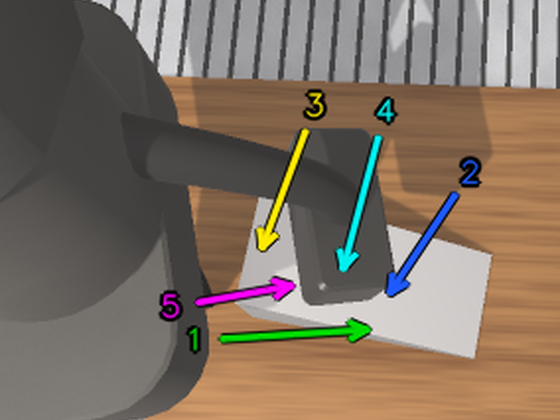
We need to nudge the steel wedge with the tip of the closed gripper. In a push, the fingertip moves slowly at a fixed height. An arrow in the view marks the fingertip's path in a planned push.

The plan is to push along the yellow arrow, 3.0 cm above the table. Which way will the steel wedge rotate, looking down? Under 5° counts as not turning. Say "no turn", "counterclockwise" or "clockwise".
counterclockwise
